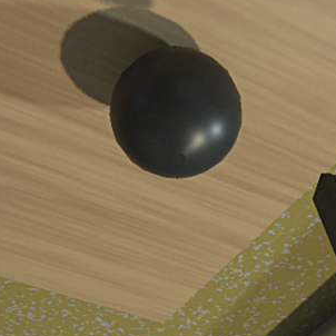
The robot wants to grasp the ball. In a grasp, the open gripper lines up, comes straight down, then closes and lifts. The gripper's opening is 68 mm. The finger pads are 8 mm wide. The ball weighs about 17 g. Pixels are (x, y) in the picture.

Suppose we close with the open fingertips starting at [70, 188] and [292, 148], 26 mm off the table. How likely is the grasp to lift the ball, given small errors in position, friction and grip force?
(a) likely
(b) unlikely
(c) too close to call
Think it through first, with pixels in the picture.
Way in: clear.
The fingers overlap it by 7 mm from their tips.
They meet a corner or a slope.
That's too steep for friction to hold.
Answer: b
